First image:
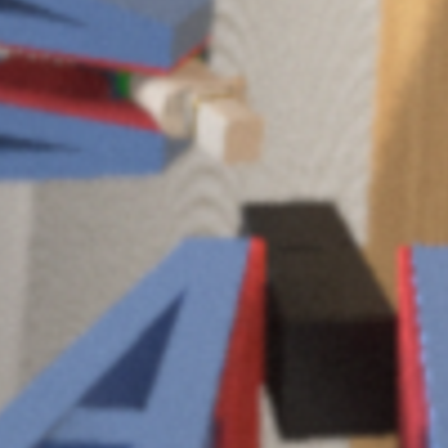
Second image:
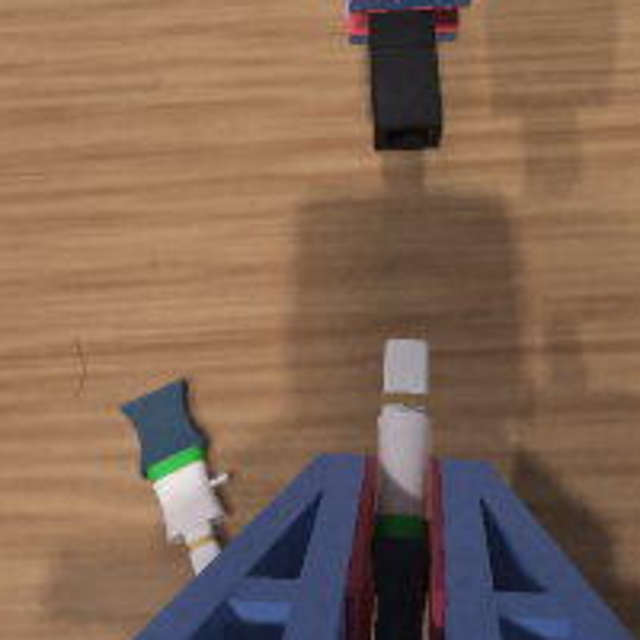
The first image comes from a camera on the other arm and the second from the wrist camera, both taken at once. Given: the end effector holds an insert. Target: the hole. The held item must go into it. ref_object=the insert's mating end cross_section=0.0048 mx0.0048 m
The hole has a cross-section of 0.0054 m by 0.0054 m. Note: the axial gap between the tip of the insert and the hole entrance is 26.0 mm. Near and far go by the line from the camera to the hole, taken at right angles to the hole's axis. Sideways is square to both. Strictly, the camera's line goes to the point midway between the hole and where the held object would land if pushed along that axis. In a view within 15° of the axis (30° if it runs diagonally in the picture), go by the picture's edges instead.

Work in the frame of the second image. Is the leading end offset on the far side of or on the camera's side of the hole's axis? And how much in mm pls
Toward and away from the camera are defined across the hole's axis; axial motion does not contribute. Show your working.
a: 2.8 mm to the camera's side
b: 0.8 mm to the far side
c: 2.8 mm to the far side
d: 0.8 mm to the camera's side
The second image: leading end at (407, 350), hole at (407, 138)
The first image: leading end at (243, 142), hole at (287, 250)
Let g be the gap along the axis, d the offset away from the second image's camera, and s the offset to the right in the second image
s ≈ -1.7 mm
In the second image it looks 23.9 mm out along the axis: 0.93 g + 0.36 d = 23.9
In the first image it looks 0.0 mm across the axis (right is positive): 0.9 d - 0.44 s = 0.0
Solving: g = 26.0 mm, d = -0.8 mm
Answer: d
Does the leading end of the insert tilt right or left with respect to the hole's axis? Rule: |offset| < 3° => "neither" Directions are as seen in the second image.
Right
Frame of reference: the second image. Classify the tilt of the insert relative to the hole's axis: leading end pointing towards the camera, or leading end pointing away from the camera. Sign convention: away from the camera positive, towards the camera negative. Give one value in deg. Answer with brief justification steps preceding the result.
If it were straight, the insert would be seen about 81° from end-on
It's seen about 61° from end-on
Its tail end leans 81 - 61 = 20° towards the camera, so its leading end points away from the camera
Answer: 20
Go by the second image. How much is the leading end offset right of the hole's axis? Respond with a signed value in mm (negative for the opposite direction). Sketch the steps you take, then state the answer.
Leading end at (407, 350), hole at (407, 138)
Gap along the axis ≈ 26.0 mm
Pushed straight in, it lands at (394, 136)
Its miss has a component of 13.4 px left
Scale that way ≈ 7.97 px/mm
Offset = 13.4 / 7.97 = 1.7 mm
Answer: -1.7
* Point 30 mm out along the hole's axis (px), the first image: (246, 147)
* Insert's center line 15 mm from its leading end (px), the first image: (185, 94)
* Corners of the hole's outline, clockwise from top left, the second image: (386, 131), (430, 129), (427, 145), (385, 146)
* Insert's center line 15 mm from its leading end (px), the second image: (403, 483)
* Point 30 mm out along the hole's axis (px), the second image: (424, 386)
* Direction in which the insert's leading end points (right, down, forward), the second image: [0.07, -0.70, 0.71]
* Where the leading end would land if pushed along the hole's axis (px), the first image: (279, 230)
